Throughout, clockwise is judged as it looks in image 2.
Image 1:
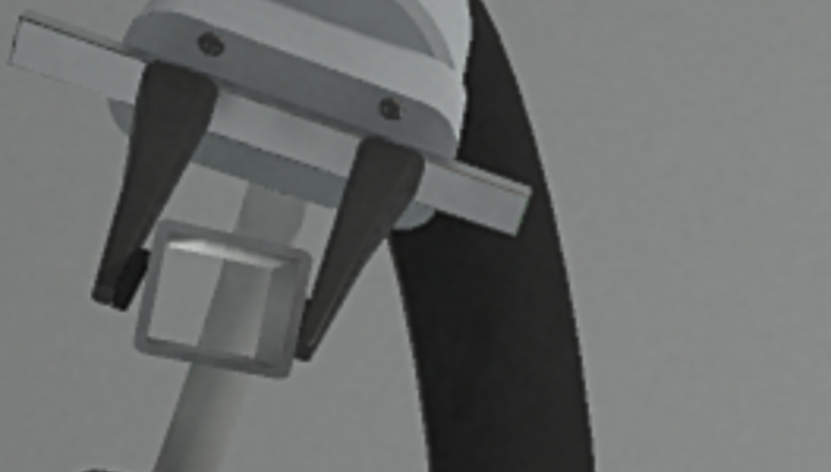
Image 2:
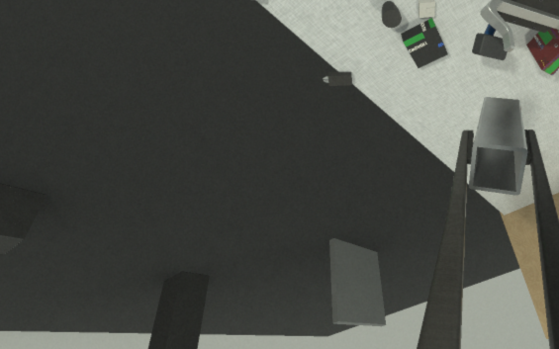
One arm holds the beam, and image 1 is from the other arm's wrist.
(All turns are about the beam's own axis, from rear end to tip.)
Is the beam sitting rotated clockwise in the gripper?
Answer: yes

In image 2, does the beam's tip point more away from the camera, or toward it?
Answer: away

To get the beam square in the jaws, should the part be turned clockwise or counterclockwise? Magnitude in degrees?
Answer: counterclockwise, 6 degrees
